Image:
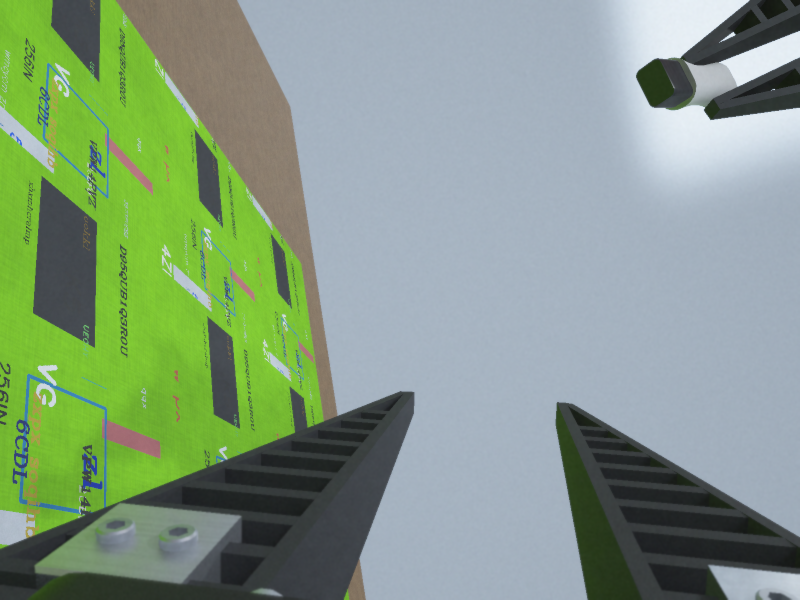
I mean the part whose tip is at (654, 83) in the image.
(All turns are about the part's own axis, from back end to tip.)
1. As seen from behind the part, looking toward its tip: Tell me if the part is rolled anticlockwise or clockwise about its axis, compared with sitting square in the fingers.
anticlockwise
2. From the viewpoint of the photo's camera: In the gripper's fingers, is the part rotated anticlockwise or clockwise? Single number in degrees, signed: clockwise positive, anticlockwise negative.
7.1
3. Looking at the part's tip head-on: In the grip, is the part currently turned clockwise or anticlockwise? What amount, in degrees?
clockwise, 7.1 degrees
